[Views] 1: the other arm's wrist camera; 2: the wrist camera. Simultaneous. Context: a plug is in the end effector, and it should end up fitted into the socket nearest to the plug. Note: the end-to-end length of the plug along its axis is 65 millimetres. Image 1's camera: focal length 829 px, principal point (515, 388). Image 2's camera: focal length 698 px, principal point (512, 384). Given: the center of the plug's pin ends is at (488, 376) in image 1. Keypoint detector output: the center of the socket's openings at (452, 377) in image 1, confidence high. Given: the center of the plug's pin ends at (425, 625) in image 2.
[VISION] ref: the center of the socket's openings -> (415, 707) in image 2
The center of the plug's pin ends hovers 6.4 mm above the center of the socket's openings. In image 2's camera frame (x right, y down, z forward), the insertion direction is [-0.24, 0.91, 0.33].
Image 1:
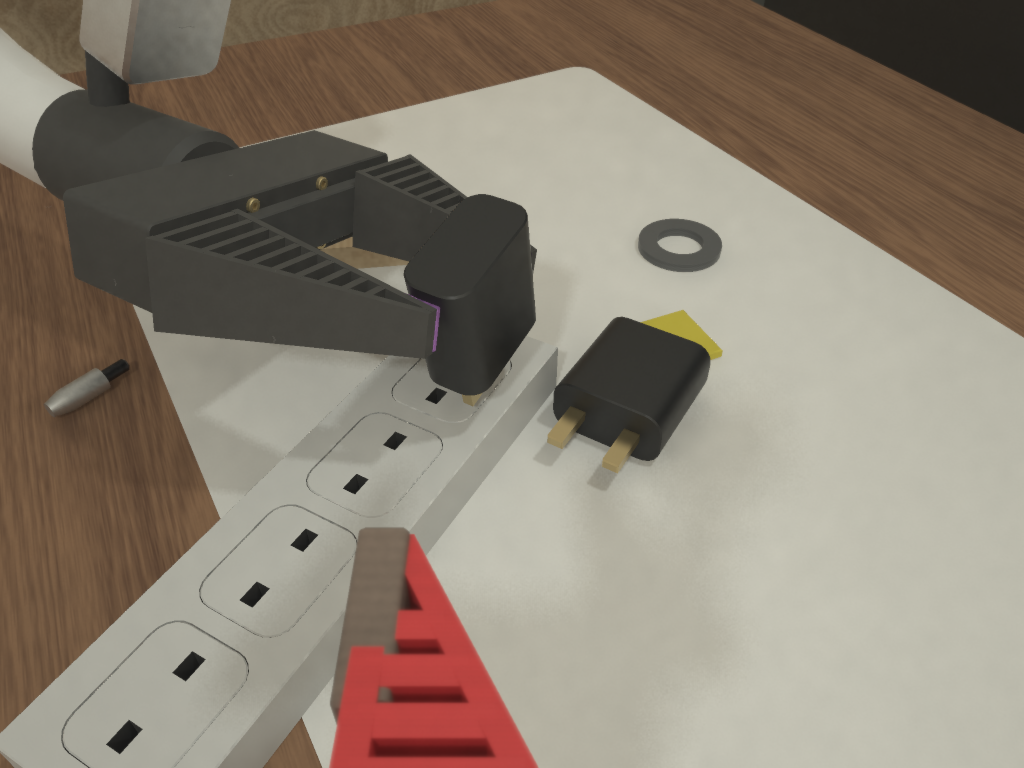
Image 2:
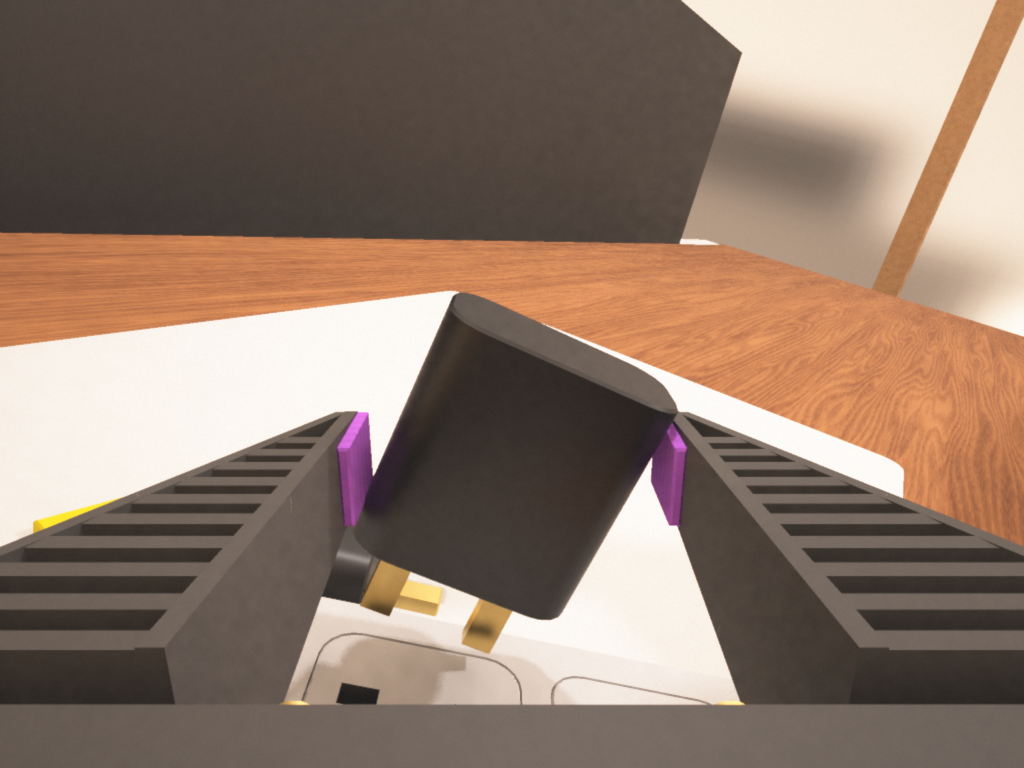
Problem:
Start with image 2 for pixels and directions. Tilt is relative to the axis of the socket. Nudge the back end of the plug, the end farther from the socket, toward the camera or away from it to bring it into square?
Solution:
Toward the camera

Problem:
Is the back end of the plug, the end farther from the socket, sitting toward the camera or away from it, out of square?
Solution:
Away from it

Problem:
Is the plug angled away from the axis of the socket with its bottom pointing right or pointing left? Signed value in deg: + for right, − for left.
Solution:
-11

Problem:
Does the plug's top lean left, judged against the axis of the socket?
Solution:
no

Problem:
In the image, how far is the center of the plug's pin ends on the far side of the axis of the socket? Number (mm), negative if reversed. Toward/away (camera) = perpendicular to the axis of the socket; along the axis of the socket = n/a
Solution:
+14.9
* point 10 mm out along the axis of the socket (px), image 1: (451, 357)
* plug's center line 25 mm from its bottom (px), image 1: (481, 331)
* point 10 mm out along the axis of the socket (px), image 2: (426, 665)
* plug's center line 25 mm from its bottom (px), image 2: (474, 528)
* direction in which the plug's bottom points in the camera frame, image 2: [-0.42, 0.86, 0.30]
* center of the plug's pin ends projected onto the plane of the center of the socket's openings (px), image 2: (419, 650)
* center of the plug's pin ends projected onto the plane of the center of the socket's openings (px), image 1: (489, 389)
